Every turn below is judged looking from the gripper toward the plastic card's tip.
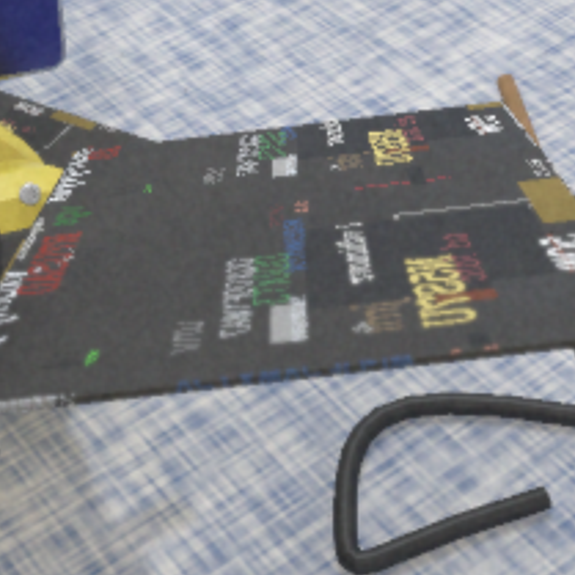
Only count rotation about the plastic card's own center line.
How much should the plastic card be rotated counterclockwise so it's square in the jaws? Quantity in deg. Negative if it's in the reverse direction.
-7
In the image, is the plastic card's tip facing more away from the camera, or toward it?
away
